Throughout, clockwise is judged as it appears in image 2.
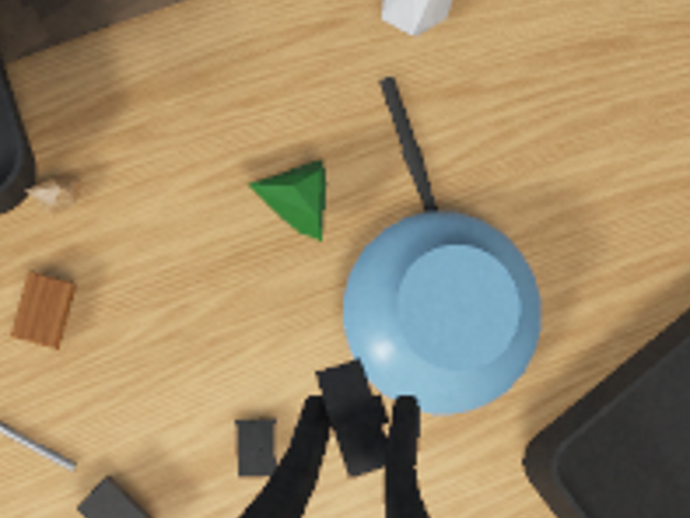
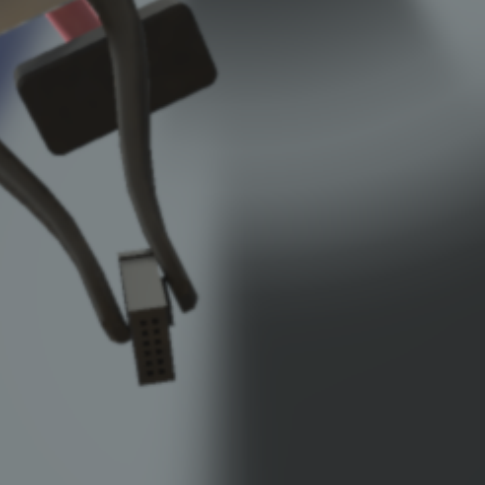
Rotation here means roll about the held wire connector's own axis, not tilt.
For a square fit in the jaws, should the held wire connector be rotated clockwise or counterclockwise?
counterclockwise
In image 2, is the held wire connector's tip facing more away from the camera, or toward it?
toward
